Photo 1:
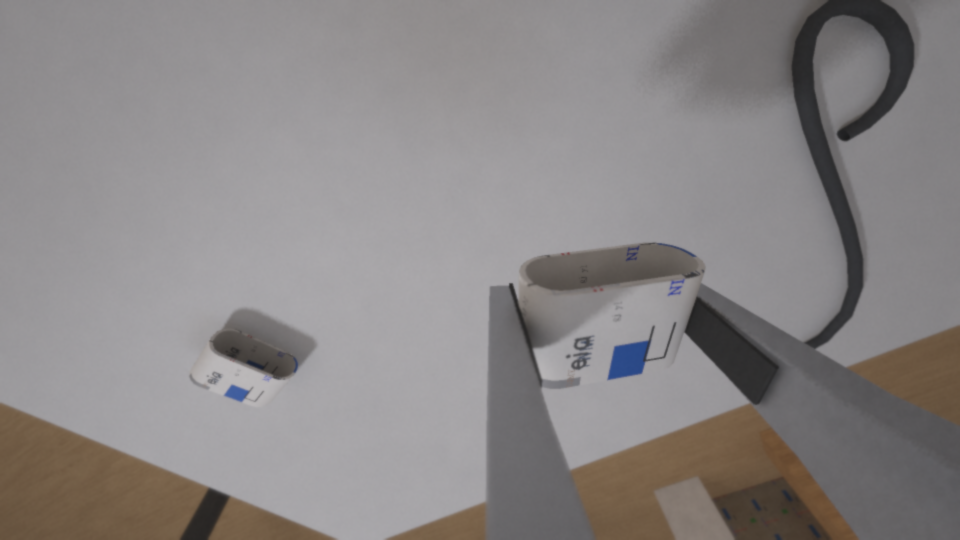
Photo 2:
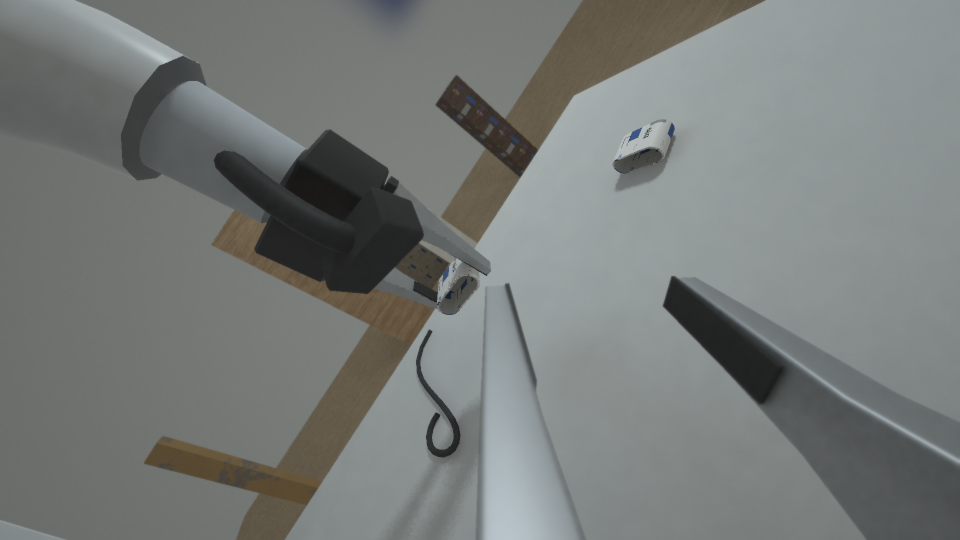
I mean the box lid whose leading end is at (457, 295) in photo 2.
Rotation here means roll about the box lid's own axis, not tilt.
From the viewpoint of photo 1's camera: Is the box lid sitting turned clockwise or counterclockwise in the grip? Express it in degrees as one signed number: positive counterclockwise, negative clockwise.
+6.7
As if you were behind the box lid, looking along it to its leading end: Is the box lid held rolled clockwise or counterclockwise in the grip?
Clockwise
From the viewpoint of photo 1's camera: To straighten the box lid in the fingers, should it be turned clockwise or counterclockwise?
Clockwise
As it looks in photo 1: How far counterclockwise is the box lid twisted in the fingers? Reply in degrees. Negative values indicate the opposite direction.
+6.7
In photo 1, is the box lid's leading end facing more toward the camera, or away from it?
Toward
